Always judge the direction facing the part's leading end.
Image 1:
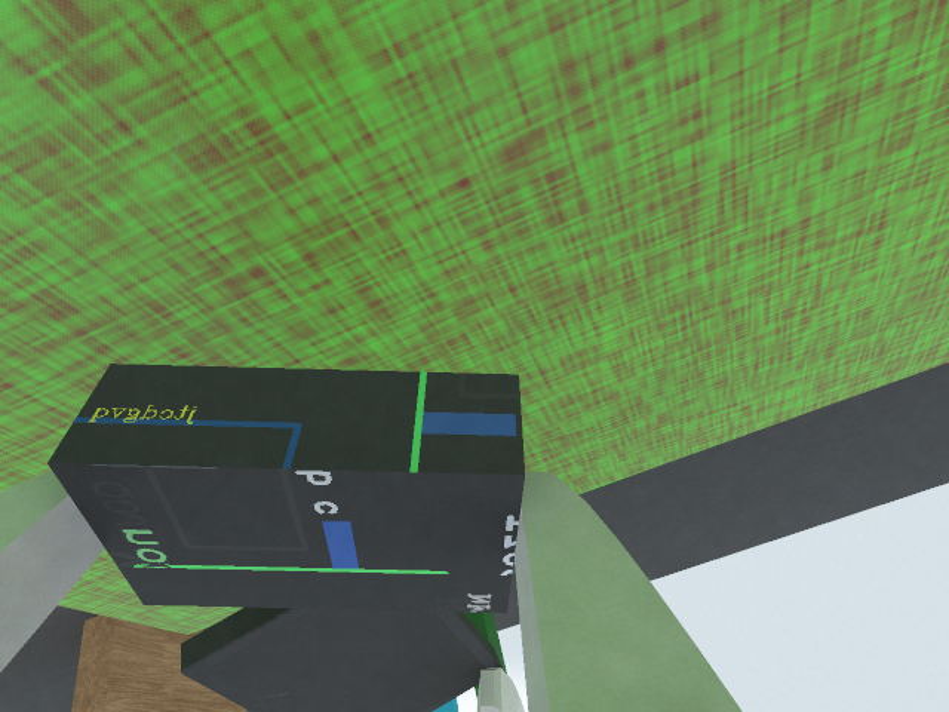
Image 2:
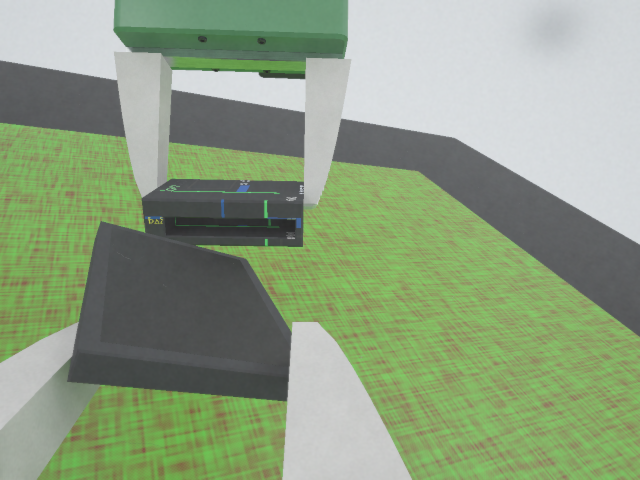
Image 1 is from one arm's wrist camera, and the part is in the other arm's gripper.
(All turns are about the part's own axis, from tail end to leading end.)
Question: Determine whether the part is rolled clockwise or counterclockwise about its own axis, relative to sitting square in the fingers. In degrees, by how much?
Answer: counterclockwise, 23°

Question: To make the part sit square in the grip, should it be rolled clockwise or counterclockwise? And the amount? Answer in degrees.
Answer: clockwise, 23°
